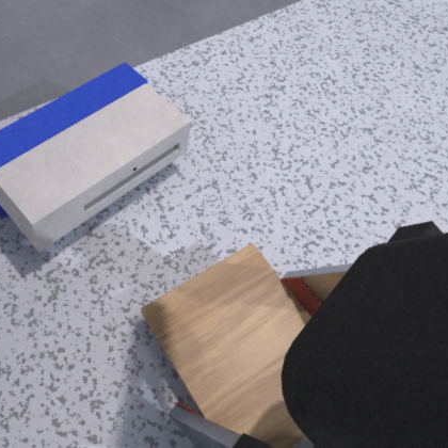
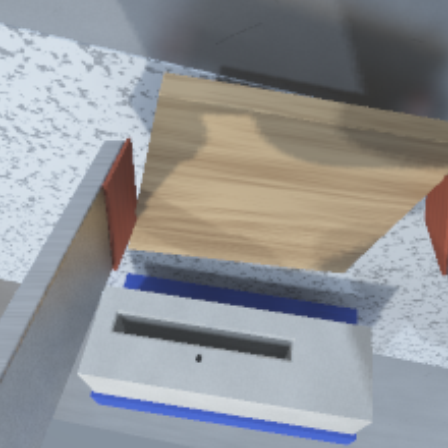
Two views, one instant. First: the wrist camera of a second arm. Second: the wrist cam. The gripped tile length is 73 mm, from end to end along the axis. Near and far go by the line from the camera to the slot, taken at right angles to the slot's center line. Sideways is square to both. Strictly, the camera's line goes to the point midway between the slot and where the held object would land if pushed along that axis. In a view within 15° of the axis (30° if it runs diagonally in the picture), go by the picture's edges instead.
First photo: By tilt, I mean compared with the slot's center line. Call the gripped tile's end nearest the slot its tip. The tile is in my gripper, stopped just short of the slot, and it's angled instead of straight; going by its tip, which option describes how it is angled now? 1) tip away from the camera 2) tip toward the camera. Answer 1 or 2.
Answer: 1

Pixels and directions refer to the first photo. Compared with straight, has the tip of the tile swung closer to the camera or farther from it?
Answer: farther

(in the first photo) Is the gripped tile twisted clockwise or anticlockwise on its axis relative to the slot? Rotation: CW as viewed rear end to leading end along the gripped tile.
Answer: anticlockwise

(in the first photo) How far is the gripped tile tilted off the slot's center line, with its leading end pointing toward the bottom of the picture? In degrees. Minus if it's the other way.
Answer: -10

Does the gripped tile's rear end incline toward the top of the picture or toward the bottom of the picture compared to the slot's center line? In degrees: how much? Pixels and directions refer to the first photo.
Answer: 10° down

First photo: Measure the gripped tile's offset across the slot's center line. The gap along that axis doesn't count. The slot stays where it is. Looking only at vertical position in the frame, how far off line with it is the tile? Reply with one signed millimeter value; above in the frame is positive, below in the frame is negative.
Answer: -12.0 mm

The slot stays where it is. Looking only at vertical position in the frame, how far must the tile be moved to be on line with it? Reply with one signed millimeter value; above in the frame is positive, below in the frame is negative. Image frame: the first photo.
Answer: +12.0 mm
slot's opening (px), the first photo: (134, 176)
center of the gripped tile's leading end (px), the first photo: (198, 276)
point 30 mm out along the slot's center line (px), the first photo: (176, 217)
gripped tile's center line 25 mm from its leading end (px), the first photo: (231, 324)
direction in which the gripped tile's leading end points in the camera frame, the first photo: [-0.50, -0.70, 0.51]
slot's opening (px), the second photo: (203, 335)
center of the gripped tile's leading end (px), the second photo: (239, 252)
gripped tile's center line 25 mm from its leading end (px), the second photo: (261, 216)
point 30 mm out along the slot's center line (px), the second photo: (201, 311)
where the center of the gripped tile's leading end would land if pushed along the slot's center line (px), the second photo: (235, 308)
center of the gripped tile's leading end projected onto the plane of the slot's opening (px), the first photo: (119, 196)

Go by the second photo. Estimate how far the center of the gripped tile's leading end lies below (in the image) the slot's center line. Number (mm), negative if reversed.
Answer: -8.0

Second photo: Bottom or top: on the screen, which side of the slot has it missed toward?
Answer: top
